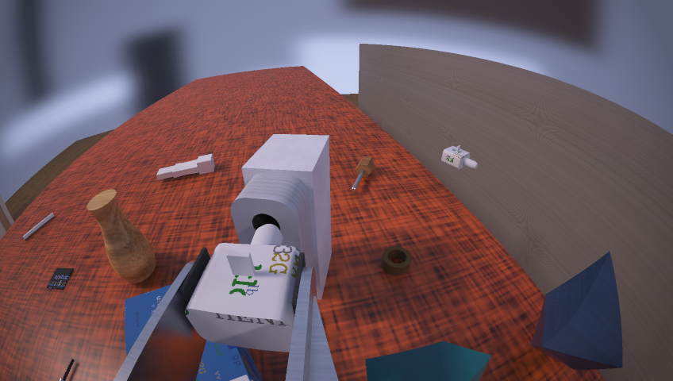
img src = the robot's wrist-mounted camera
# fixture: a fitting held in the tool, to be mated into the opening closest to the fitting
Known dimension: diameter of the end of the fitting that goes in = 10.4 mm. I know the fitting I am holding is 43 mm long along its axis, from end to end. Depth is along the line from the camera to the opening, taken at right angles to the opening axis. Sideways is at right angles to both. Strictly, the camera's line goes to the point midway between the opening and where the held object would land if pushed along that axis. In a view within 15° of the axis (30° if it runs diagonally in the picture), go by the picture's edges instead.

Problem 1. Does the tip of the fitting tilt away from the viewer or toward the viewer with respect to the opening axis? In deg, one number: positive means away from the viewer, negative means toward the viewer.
+7
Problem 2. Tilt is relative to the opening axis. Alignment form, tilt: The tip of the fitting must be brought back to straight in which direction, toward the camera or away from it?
The tip must be brought back 7° toward the camera.
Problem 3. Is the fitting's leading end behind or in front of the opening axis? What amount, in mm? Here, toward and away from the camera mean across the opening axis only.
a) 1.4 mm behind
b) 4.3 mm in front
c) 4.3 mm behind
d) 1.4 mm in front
d
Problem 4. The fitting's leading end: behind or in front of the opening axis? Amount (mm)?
In front, 1.4 mm
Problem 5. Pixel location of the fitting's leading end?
(270, 231)
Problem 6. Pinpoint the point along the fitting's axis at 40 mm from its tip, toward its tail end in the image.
(242, 324)
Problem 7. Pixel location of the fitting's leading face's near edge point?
(274, 224)
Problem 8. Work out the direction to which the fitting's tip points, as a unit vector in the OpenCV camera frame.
[0.00, -0.48, 0.87]
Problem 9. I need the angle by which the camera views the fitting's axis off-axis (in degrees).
40 degrees
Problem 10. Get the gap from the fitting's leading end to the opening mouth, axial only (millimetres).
2.9 mm
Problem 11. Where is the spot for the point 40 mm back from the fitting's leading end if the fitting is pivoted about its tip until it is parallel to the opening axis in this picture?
(226, 324)
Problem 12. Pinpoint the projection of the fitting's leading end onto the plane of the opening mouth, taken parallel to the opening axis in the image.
(273, 226)
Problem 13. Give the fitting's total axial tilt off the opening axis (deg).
9 degrees
